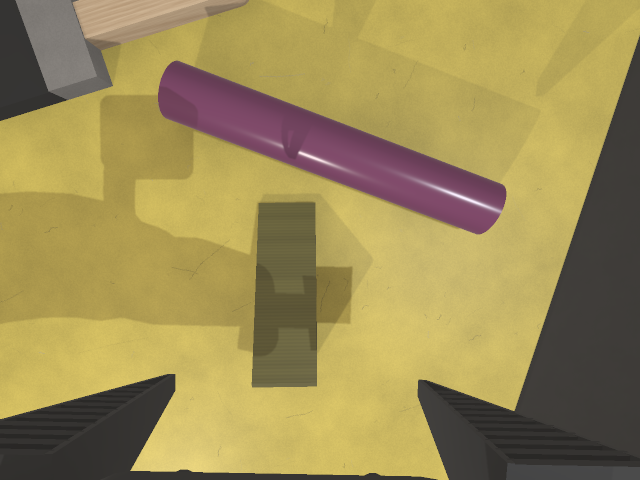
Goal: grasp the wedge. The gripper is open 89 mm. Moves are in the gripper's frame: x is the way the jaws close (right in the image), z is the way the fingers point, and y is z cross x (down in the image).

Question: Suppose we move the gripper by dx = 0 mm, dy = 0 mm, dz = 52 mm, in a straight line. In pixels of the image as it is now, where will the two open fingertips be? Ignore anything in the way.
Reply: (218, 330) and (387, 334)

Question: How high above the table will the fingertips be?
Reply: 19 mm

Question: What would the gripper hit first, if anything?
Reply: Nothing

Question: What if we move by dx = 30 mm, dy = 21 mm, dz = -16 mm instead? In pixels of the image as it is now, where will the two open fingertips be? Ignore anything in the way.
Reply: (247, 472) and (519, 477)

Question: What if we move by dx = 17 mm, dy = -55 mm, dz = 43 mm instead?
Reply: (247, 227) and (431, 232)

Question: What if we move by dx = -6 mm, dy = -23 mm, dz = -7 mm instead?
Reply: (147, 328) and (410, 335)

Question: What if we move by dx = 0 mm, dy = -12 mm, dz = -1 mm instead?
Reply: (173, 351) and (420, 357)
